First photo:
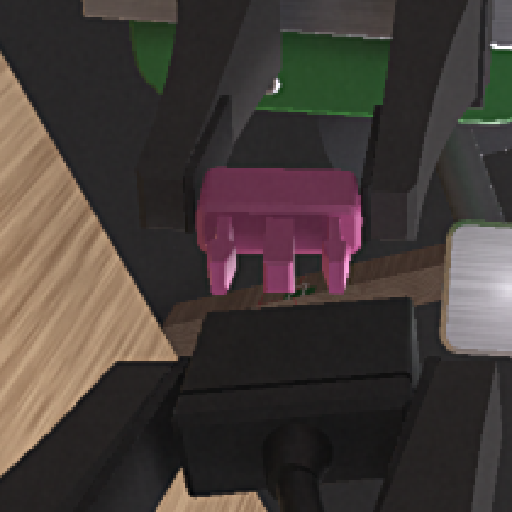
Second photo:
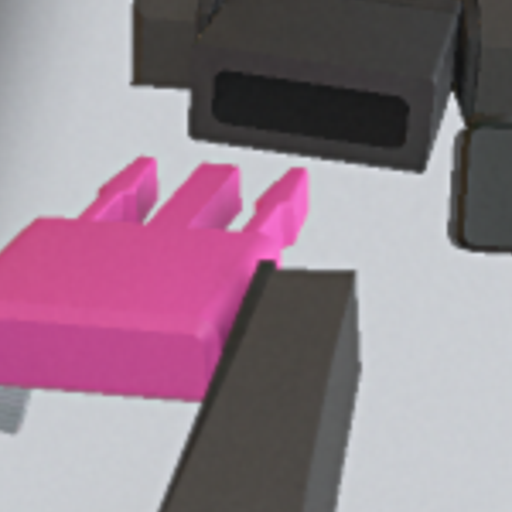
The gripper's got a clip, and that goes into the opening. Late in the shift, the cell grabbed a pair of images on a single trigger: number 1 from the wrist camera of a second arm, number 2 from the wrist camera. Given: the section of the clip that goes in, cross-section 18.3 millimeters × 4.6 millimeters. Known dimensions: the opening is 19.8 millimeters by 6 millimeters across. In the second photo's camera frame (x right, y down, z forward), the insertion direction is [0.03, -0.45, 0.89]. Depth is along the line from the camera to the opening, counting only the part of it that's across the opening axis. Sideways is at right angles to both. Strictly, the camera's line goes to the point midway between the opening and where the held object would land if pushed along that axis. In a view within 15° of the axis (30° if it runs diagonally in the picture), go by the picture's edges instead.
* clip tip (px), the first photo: (278, 278)
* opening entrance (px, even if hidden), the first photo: (315, 342)
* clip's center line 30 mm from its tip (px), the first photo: (281, 201)
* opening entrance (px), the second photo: (310, 110)
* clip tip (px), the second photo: (223, 184)
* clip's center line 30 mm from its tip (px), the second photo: (101, 327)
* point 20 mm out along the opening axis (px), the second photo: (266, 198)
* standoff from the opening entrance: 0.0137 m
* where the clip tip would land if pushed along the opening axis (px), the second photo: (256, 124)
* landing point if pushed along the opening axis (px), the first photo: (266, 328)
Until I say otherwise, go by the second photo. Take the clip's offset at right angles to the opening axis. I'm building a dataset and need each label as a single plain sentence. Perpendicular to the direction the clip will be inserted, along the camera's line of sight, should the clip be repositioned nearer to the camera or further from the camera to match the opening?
It should be repositioned nearer to the camera.
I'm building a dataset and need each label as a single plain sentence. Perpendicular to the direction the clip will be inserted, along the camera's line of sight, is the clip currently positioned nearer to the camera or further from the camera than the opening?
It is positioned further from the camera.
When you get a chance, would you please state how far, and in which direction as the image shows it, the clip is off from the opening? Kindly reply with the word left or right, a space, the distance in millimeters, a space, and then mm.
left 4.1 mm
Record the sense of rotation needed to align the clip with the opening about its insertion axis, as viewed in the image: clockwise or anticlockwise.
clockwise
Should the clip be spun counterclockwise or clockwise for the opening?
Clockwise
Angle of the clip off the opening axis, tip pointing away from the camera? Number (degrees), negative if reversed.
1
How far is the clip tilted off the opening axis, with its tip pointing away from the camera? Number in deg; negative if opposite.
1
